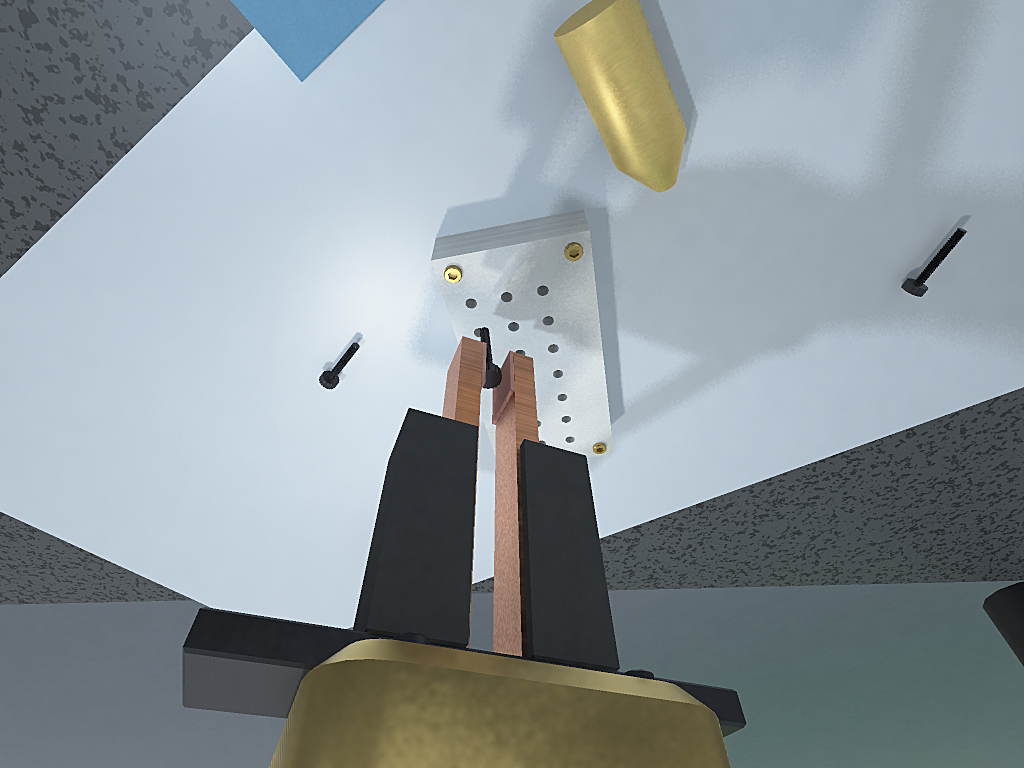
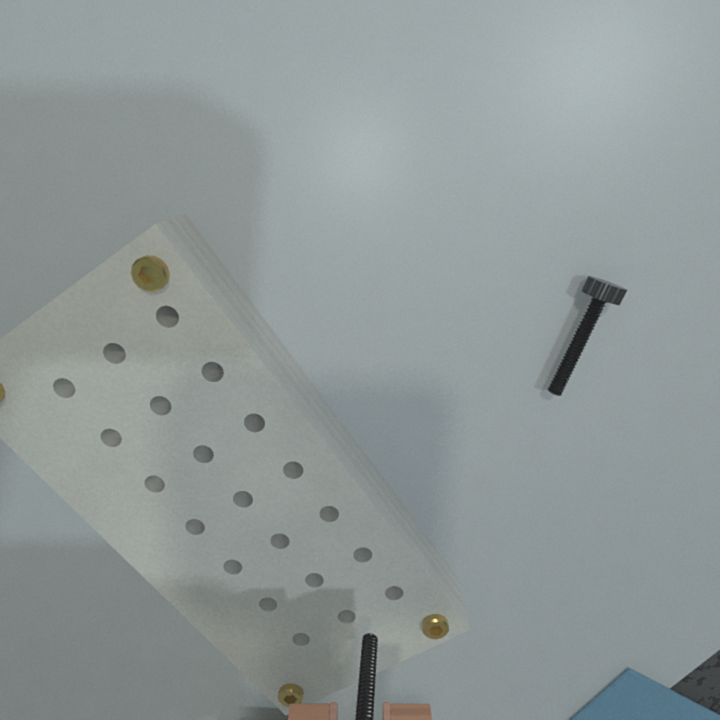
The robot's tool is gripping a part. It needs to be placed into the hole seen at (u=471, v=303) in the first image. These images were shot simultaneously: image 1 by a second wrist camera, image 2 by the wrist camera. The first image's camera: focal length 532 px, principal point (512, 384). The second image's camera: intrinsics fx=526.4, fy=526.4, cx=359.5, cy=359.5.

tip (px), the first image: (484, 330)
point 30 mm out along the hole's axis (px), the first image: (466, 361)
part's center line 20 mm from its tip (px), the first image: (488, 372)
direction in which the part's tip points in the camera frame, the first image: [-0.10, -0.66, 0.75]
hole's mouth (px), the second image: (394, 593)
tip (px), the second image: (370, 638)
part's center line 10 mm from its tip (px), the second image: (366, 690)
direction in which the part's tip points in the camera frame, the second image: [0.08, -0.38, 0.92]
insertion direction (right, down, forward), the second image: [0.00, -0.36, 0.93]
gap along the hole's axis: 11.5 mm
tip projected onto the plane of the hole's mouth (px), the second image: (369, 590)
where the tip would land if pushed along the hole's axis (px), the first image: (485, 310)
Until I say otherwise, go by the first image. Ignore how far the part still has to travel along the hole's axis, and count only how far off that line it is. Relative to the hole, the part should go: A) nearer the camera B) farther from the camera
A
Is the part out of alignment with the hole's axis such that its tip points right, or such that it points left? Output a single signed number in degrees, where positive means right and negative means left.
-5
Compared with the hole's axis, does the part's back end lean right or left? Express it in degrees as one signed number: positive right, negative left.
5
